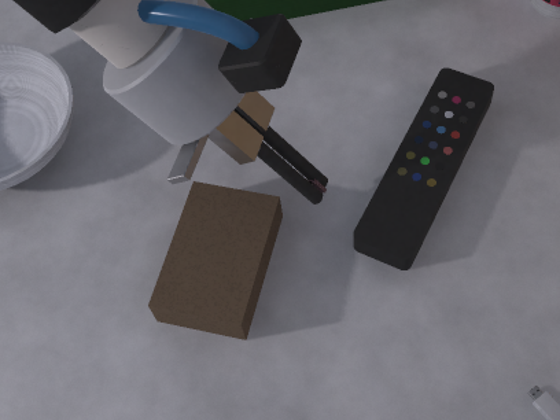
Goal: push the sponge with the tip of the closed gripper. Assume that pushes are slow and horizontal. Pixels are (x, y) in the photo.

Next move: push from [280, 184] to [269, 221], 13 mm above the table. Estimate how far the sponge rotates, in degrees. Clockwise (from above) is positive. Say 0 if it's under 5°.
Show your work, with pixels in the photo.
In the photo, it goes mostly down.
The center of mass is at [219, 258].
The push's line passes right of the center of mass.
Pushing down, right of the center of mass, turns it clockwise.
Answer: 8
